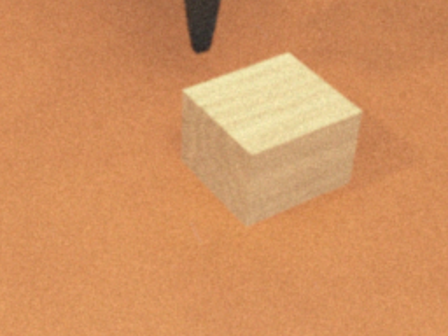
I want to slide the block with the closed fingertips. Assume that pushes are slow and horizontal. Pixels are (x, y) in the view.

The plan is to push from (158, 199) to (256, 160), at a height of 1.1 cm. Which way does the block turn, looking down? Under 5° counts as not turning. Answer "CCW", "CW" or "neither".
neither
